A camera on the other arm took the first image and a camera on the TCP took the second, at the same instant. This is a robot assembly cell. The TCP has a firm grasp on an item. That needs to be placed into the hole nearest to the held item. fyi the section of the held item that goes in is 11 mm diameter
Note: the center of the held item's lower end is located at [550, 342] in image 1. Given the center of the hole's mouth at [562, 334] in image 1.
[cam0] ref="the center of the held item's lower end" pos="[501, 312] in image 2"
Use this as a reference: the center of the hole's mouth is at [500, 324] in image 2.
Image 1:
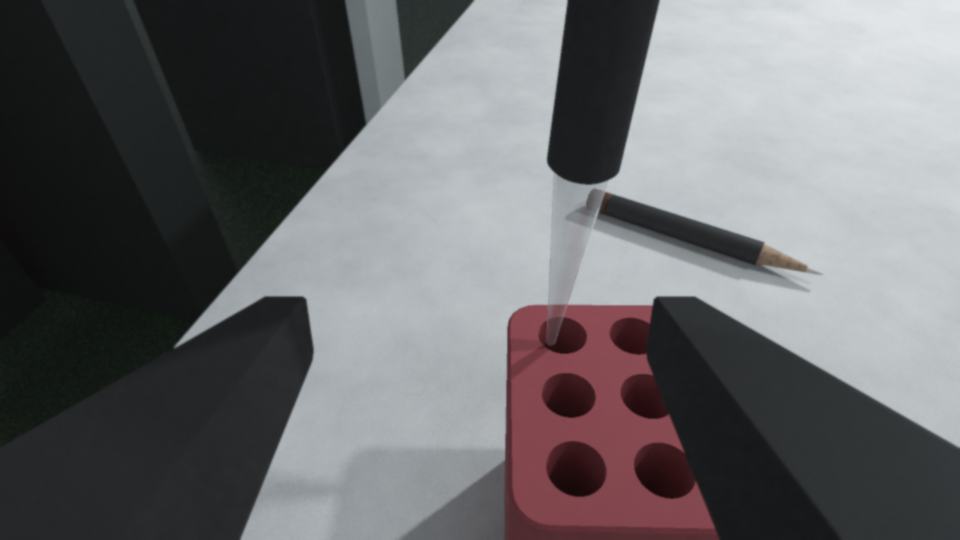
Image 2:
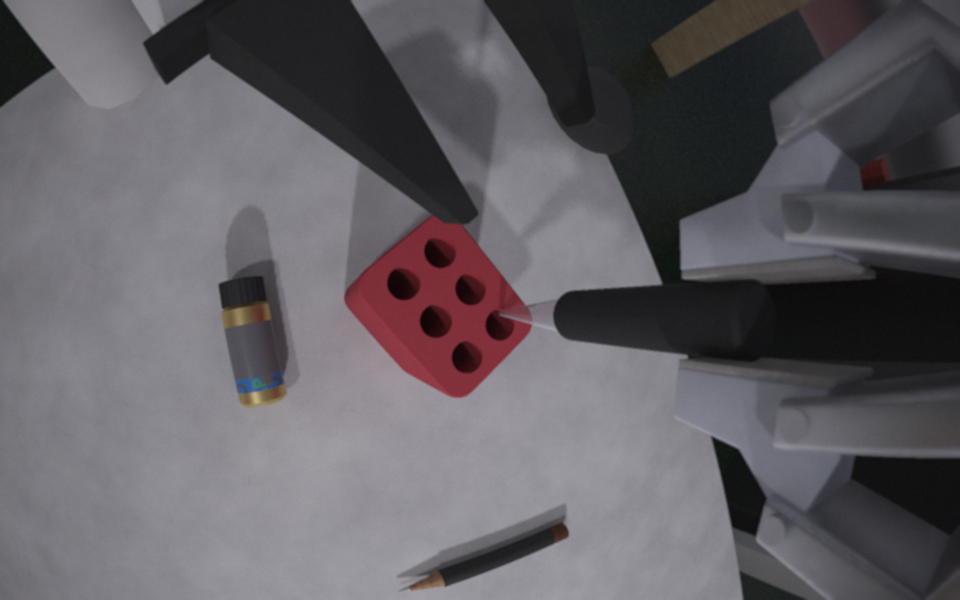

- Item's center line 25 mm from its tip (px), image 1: [563, 269]
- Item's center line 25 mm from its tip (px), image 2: [530, 313]
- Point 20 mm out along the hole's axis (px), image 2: [524, 325]
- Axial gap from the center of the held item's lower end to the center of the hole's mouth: 1 mm
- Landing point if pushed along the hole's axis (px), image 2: [500, 312]
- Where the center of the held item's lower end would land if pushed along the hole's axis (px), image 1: [550, 344]
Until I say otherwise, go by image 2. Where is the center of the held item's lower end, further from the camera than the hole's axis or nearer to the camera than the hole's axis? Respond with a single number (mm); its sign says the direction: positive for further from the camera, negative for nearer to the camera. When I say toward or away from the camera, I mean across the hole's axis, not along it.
0
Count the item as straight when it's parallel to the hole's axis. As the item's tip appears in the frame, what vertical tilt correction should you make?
Tip tilted down
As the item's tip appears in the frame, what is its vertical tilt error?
Tip tilted up
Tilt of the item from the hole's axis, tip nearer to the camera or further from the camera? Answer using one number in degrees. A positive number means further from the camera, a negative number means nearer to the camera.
2
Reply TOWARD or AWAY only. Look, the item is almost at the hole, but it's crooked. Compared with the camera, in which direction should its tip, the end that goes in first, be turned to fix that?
TOWARD
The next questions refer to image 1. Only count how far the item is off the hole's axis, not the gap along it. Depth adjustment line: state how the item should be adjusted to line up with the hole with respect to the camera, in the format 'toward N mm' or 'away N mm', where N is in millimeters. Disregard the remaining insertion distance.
away 4 mm
